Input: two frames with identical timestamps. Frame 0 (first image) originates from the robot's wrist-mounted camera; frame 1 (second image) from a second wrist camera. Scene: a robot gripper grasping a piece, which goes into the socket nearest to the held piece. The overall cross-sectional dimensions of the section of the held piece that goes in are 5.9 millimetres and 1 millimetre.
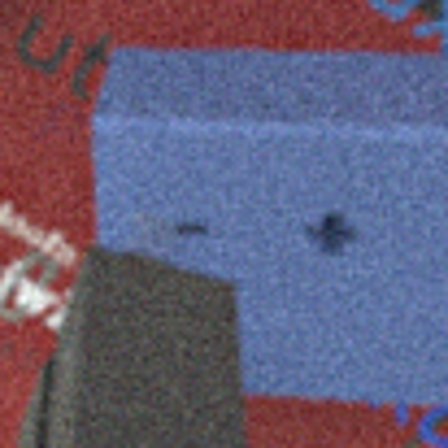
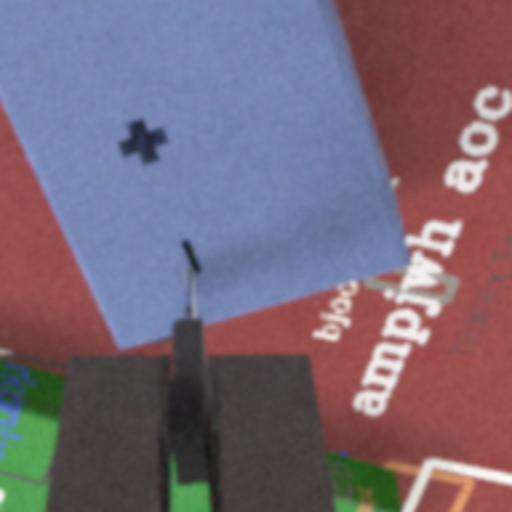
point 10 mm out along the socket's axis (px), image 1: (180, 269)
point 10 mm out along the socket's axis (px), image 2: (190, 292)
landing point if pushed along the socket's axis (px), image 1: (158, 218)
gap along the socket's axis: 0.3 mm
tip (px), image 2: (190, 282)
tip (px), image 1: (158, 219)
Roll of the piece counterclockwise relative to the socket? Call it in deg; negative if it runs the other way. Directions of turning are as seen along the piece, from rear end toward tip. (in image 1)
-15
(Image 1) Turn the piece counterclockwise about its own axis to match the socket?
yes
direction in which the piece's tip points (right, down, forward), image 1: [0.22, -0.54, 0.81]
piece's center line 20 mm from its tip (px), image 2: (190, 366)
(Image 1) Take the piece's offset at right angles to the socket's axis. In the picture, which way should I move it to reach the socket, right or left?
right
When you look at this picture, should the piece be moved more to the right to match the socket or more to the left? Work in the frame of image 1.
right
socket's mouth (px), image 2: (191, 256)
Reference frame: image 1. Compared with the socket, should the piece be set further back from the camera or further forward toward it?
Further back
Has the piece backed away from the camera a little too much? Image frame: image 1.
No
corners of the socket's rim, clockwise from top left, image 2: (179, 241), (188, 238), (203, 272), (194, 275)
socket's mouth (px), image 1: (187, 228)
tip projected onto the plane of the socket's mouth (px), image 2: (190, 281)
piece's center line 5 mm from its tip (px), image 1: (152, 238)
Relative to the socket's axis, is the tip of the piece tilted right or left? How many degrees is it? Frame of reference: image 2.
1° left
